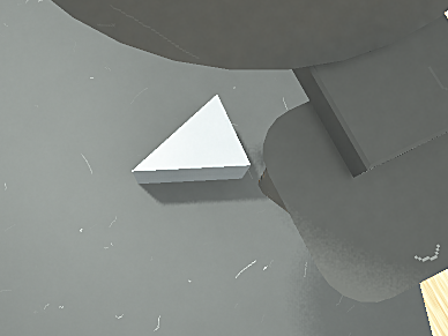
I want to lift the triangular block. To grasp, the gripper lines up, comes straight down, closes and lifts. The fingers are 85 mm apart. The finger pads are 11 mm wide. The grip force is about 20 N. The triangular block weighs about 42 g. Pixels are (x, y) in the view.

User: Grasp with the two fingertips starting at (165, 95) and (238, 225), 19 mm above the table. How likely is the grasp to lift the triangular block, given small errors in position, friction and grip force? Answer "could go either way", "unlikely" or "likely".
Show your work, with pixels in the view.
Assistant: Way in: clear.
The fingers overlap it by 18 mm from their tips.
Width at the pads: 31 mm
Once gripped, the pads press on it about 20° from head-on.
Weight: about 42 g
Center of mass: (198, 151), 1 mm horizontally from the middle of where it's gripped
The pads can hold that.
Answer: likely
